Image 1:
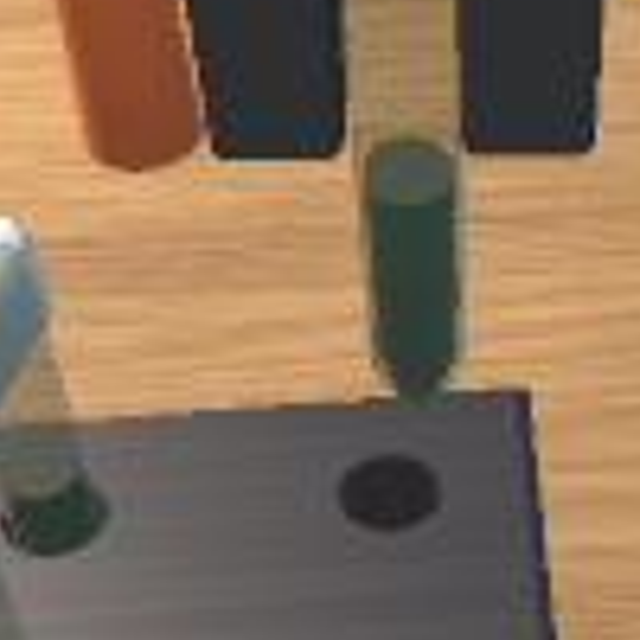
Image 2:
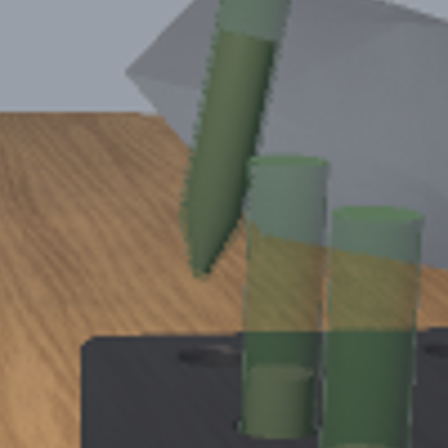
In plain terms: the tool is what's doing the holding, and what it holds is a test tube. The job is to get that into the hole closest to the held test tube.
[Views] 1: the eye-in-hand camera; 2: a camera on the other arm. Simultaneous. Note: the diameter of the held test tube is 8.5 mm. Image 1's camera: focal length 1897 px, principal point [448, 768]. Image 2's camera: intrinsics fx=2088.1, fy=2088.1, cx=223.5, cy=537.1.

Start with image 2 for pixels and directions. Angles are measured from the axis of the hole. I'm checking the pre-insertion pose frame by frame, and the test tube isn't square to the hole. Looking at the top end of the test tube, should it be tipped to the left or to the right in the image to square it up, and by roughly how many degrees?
To the left, about 10°
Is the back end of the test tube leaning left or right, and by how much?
Right, 10°
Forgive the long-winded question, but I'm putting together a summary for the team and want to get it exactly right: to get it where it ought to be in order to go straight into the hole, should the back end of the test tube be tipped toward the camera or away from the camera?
Toward
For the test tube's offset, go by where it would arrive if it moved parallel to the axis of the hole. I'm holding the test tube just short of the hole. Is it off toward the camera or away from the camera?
It's off away from the camera.
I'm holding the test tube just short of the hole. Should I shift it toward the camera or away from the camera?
I should shift it toward the camera.
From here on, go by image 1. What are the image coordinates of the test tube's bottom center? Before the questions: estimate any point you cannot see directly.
[420, 405]
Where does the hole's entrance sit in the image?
[391, 491]
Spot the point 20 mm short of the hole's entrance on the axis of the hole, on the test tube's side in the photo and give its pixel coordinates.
[372, 329]
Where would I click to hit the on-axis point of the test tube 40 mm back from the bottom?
[403, 75]
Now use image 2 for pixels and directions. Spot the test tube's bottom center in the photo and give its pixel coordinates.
[199, 277]
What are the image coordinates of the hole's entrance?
[215, 356]
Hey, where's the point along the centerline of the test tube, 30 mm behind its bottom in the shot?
[247, 38]
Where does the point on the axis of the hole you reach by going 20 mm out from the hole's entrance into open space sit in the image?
[219, 198]
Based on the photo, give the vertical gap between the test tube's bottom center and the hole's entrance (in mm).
9 mm
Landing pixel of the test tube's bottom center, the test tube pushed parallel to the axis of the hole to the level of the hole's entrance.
[197, 350]
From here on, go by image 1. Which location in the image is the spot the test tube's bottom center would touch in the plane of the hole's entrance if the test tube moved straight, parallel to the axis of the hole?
[427, 477]
